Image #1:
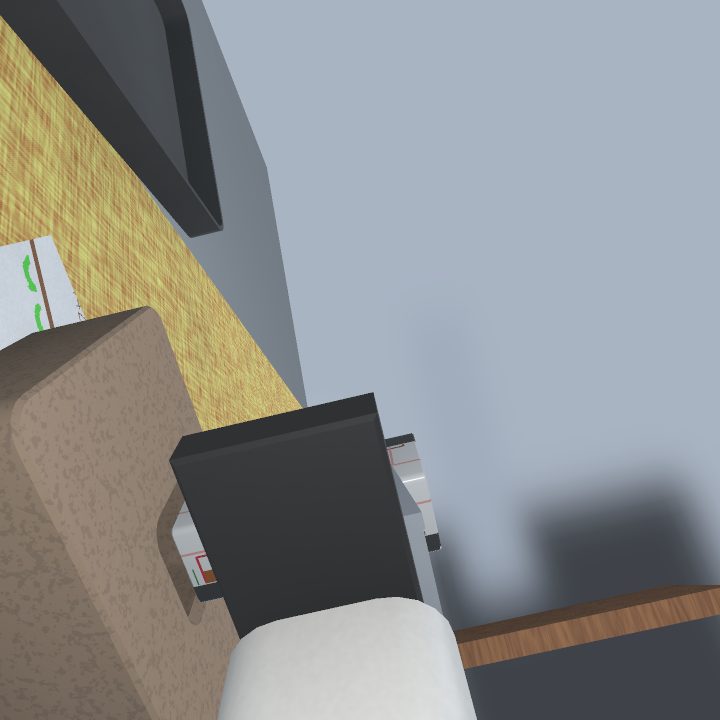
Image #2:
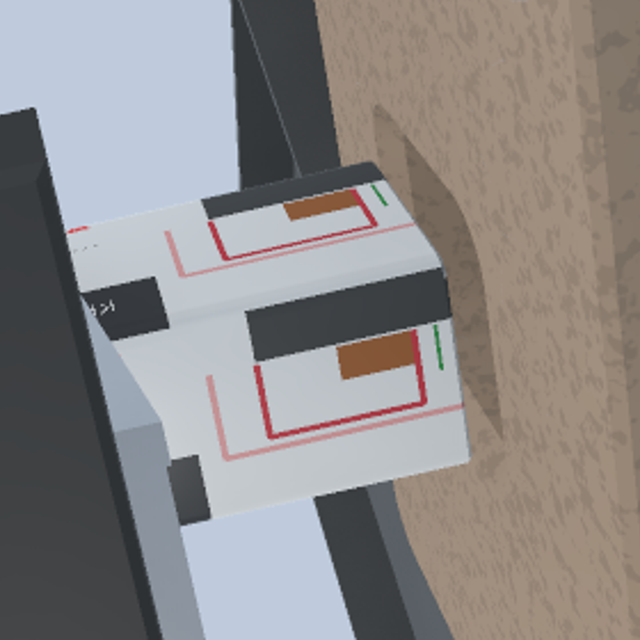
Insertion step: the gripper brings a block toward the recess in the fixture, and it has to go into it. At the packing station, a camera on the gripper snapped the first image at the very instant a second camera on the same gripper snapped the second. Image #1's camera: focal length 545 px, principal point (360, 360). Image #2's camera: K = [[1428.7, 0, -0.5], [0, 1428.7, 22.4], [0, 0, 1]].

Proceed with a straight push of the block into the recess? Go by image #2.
Yes. It's lined up and straight, so slide it straight in.
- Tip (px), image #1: (196, 540)
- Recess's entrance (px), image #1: (191, 543)
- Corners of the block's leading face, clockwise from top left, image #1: (192, 480), (218, 546), (200, 605), (169, 532)
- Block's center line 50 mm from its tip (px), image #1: (419, 490)
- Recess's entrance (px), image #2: (435, 290)
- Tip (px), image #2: (420, 304)
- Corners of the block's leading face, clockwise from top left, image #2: (370, 154), (445, 260), (474, 469), (399, 339)
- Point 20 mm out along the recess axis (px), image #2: (198, 344)
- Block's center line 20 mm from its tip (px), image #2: (182, 357)
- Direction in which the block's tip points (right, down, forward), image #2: [0.97, -0.23, -0.03]
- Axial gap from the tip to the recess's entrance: 1.5 mm
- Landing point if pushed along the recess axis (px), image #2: (438, 299)
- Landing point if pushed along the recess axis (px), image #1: (189, 541)
